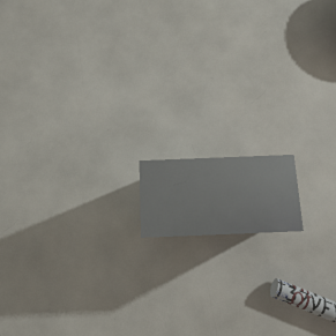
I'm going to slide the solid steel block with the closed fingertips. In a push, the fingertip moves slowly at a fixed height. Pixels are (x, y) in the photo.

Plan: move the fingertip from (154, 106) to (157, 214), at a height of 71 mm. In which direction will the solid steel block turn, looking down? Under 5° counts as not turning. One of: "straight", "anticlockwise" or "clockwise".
anticlockwise
